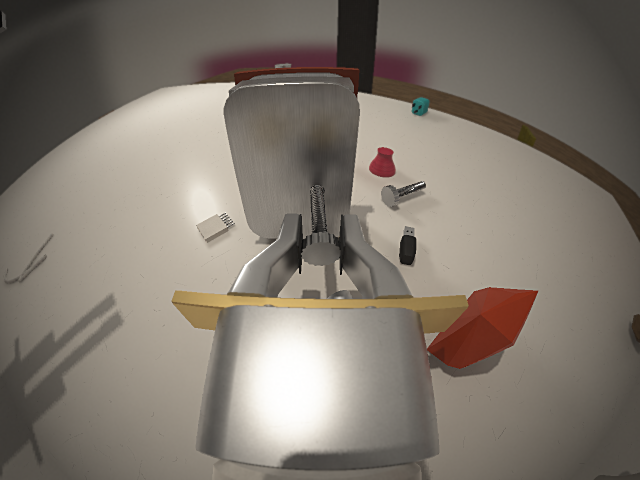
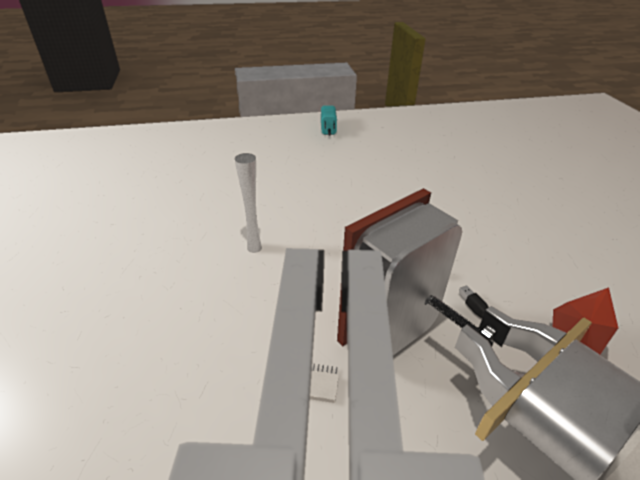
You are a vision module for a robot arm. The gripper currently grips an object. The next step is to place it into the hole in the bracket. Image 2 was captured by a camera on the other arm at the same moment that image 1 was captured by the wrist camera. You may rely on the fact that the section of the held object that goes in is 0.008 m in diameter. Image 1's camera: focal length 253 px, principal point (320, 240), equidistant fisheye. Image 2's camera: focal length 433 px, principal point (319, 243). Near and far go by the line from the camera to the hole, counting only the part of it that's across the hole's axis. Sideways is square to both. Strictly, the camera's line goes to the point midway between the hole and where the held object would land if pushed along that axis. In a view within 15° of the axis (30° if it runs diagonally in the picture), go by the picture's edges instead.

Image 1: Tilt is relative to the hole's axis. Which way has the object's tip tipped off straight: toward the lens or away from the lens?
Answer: Toward the lens, by 3°.
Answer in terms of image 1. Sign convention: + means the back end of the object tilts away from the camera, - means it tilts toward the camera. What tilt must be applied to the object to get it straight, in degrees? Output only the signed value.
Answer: -3
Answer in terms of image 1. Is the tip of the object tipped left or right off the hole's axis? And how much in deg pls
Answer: left, 4 deg
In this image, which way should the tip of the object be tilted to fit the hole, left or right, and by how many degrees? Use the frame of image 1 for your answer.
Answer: Right, 4 degrees
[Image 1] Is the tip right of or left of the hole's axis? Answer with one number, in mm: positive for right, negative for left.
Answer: -0.6
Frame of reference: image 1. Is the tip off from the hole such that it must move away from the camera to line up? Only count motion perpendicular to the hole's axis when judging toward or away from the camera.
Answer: yes
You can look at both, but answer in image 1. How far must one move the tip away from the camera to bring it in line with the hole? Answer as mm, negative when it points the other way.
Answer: 2.9
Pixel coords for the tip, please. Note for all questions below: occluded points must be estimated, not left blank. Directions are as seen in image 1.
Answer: (316, 189)
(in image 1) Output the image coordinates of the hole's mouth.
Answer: (317, 190)
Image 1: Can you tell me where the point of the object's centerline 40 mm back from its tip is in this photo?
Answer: (320, 241)
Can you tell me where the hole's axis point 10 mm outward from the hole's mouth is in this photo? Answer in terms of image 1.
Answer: (317, 200)
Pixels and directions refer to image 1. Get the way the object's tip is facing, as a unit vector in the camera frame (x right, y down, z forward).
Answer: [-0.05, -0.77, 0.64]
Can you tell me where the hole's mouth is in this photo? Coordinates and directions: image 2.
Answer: (428, 299)
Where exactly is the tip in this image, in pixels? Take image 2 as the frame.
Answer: (431, 299)
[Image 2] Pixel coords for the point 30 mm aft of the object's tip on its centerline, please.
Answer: (466, 325)
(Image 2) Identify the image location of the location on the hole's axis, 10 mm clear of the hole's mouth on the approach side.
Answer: (439, 308)
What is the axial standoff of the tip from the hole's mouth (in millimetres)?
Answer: 2.7 mm
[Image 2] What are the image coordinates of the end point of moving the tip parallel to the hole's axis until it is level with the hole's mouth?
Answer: (428, 297)
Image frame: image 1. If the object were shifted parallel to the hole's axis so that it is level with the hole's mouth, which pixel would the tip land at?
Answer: (316, 187)
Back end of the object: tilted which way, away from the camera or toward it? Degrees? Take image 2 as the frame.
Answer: Away from the camera, 5°
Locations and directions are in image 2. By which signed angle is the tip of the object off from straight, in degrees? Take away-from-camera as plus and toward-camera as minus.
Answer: -5°
